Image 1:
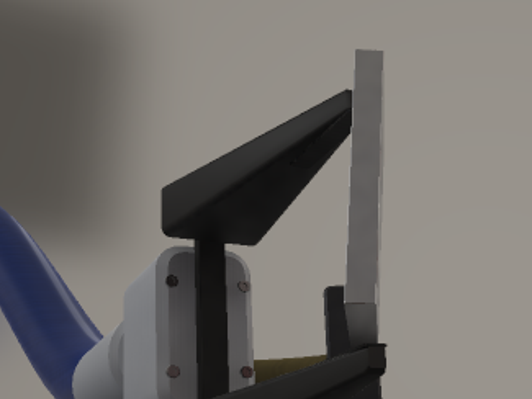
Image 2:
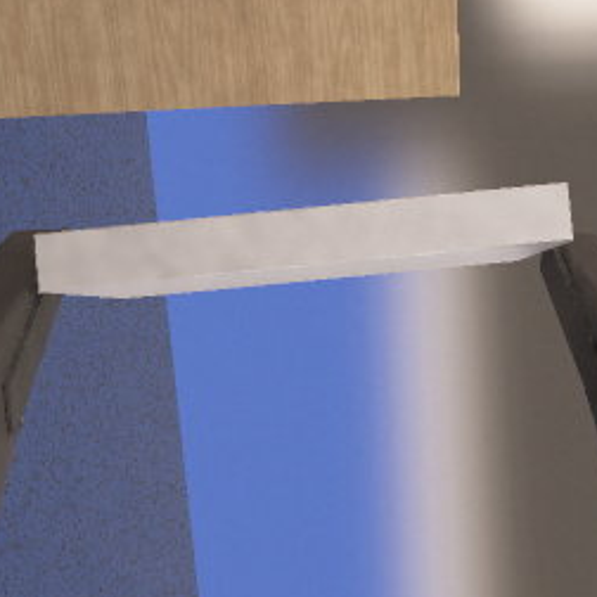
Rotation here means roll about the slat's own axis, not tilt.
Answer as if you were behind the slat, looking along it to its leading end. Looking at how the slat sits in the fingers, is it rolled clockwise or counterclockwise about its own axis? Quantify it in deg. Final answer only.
6° counterclockwise

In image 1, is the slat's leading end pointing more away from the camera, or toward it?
Toward

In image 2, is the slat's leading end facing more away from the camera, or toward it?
Away

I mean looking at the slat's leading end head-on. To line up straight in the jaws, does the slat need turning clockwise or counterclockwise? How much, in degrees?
6° counterclockwise

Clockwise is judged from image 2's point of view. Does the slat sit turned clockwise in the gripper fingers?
No
